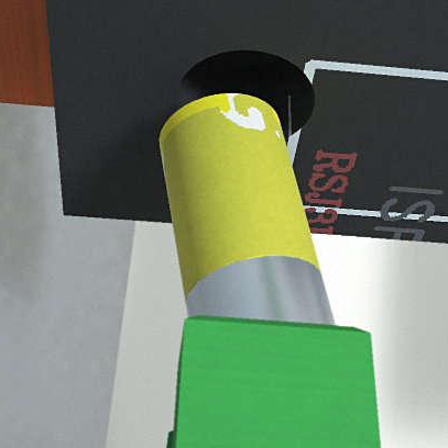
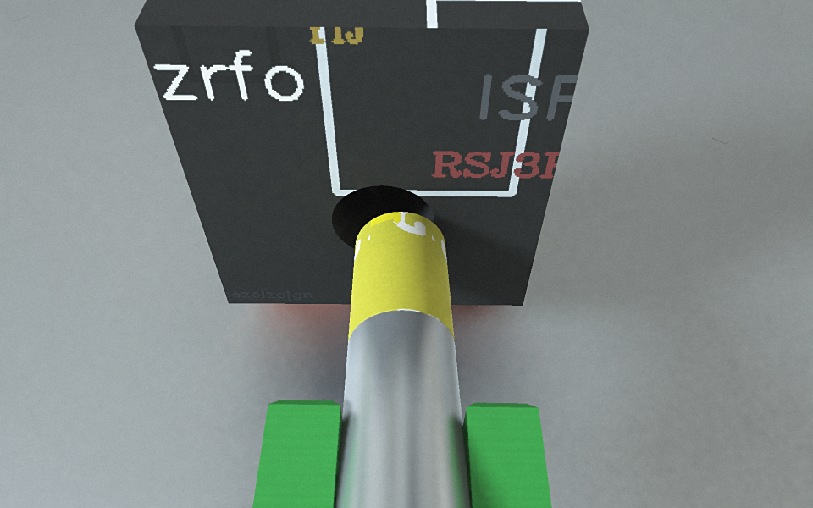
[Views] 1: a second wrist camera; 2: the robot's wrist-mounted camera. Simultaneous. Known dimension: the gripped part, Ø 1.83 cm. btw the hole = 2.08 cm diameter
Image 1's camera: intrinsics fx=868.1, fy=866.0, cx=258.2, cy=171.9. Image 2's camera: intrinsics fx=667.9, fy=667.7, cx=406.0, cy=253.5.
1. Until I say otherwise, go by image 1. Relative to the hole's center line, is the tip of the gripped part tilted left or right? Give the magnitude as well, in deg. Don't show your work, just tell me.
11° left
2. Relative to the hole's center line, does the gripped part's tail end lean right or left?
right
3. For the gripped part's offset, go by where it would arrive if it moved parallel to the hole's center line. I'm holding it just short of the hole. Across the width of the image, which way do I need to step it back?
To the right.
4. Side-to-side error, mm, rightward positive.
-3.8 mm
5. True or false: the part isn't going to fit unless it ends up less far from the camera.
True
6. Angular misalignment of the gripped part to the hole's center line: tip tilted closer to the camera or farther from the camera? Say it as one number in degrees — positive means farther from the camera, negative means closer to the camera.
-2
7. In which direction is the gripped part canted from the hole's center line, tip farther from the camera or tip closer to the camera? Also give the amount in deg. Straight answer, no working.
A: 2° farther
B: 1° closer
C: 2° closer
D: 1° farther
C
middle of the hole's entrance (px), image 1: x=245, y=101
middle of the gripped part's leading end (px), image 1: x=219, y=133
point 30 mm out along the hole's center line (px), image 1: x=243, y=269
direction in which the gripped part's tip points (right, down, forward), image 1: [-0.19, -0.78, 0.59]
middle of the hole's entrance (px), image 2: x=383, y=222
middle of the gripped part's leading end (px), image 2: x=400, y=247
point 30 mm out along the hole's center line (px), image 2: x=378, y=349
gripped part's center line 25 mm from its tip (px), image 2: x=401, y=336
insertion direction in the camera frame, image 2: [0.00, -0.77, 0.64]
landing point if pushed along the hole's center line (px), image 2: x=400, y=233
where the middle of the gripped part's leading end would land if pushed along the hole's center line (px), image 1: x=220, y=115
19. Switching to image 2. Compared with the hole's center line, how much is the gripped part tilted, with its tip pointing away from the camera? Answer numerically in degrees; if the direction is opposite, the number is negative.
11
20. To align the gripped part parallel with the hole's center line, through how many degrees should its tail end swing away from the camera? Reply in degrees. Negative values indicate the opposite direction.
11
